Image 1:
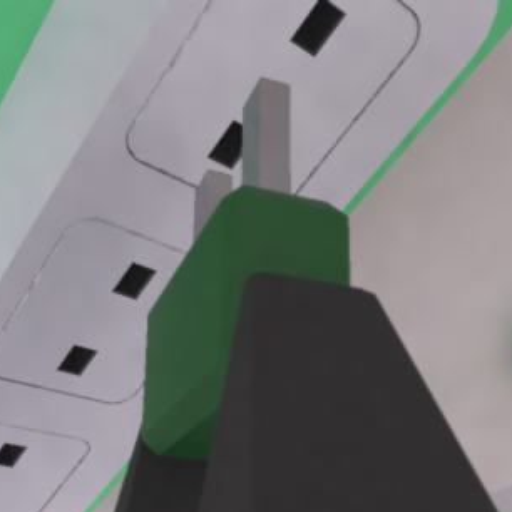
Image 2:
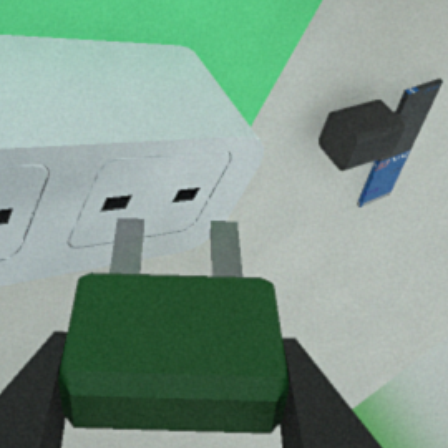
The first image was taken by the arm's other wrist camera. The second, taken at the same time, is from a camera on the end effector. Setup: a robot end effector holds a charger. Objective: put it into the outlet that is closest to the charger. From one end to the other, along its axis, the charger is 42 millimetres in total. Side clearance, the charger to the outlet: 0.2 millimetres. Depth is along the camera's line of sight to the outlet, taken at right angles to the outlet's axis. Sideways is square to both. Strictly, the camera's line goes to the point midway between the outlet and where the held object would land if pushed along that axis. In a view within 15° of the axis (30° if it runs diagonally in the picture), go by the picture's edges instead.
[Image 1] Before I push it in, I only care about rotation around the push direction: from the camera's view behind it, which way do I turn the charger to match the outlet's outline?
Clockwise
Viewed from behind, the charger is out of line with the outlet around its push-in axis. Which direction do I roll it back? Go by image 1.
Clockwise
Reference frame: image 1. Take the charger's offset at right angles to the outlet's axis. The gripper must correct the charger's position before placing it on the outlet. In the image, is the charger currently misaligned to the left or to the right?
To the left
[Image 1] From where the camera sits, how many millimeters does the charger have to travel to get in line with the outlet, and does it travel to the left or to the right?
8.1 mm, to the right
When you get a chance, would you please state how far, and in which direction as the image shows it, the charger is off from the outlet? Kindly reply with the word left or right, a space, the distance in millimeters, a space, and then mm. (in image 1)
left 8.1 mm
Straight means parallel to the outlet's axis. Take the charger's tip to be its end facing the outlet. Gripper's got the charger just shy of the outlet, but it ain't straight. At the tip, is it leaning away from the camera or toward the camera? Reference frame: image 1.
Toward
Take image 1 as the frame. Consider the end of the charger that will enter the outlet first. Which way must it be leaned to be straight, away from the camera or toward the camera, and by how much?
Away from the camera, 14°
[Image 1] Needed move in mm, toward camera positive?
-6.6 mm
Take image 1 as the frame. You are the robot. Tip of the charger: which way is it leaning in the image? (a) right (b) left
a
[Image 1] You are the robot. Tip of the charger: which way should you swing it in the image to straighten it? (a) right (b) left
b
